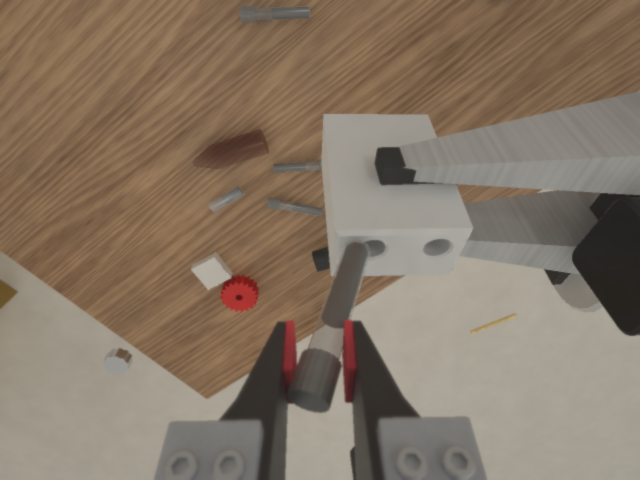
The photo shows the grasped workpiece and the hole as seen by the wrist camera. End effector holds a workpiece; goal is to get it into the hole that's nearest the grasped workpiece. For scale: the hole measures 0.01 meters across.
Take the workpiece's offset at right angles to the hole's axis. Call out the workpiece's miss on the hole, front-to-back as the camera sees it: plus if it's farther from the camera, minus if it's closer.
-6.4 mm

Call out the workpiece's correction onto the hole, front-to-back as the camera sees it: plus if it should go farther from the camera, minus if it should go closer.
+6.4 mm

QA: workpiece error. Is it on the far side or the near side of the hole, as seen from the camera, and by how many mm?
Near side, 6.4 mm

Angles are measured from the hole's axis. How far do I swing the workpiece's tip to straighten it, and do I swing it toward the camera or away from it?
9°, toward the camera

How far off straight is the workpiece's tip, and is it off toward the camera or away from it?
9°, away from the camera

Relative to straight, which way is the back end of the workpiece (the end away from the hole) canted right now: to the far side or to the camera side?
Camera side

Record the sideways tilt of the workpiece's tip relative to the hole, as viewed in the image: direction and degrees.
Right, 18°

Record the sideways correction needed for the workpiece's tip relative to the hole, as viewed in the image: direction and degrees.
Left, 18°

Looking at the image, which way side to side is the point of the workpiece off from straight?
Right

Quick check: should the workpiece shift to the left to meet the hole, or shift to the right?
It should shift to the right.

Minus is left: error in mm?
-4.9 mm
